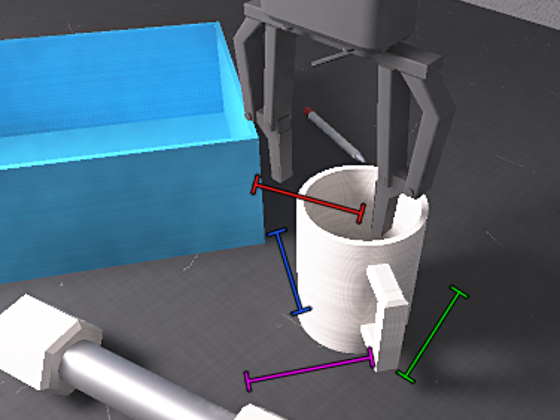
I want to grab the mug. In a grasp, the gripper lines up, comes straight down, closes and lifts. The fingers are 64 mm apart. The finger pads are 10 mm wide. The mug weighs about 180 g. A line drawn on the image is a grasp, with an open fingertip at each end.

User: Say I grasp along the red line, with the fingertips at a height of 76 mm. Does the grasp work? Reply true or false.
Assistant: true
